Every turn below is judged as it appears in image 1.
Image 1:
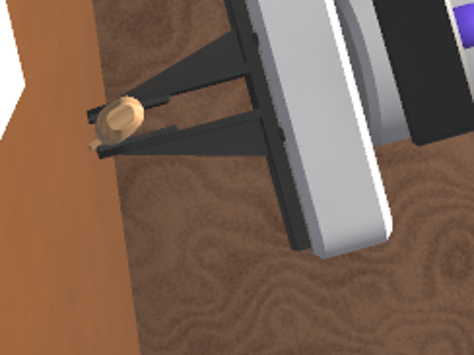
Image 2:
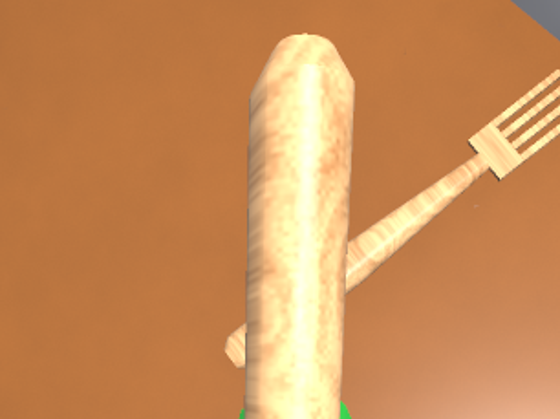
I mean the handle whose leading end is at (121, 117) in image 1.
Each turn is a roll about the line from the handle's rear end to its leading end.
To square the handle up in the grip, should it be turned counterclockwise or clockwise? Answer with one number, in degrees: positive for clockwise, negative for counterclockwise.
+18
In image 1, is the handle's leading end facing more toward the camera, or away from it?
toward
